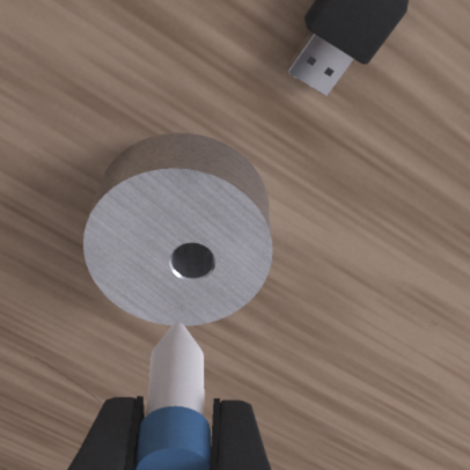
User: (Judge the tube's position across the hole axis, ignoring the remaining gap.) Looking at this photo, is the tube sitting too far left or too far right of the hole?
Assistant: It's sitting too far left.

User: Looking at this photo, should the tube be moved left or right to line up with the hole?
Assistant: It should be moved right.

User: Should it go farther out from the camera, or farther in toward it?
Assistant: Farther out from the camera, 8 mm.

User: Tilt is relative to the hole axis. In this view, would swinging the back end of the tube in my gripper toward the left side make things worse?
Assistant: No
